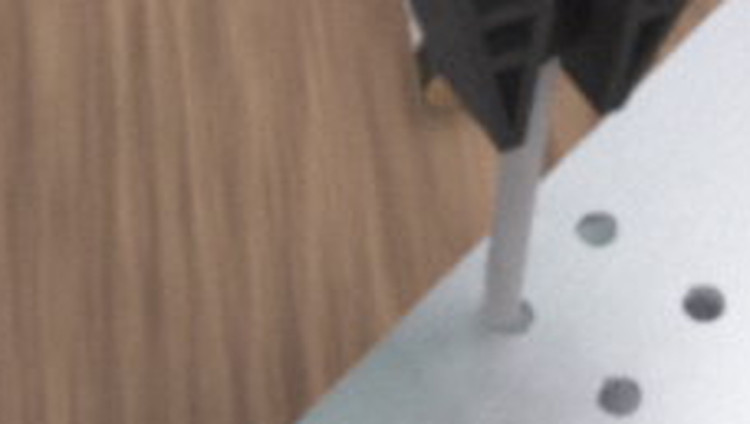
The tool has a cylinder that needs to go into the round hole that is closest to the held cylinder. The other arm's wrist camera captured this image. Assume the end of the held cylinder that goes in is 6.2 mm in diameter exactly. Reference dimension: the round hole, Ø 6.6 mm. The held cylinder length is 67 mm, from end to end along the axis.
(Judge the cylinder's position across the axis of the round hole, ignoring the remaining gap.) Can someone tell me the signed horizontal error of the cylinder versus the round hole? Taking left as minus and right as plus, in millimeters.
-1.9 mm

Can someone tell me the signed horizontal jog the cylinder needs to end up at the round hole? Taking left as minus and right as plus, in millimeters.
+1.9 mm

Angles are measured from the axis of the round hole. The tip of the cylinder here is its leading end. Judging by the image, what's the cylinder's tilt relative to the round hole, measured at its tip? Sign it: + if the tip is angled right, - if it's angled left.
-4°

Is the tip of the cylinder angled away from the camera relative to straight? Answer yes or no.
no

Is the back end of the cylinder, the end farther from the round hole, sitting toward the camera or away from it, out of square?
Away from it

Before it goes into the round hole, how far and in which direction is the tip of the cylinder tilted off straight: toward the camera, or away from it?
9° toward the camera
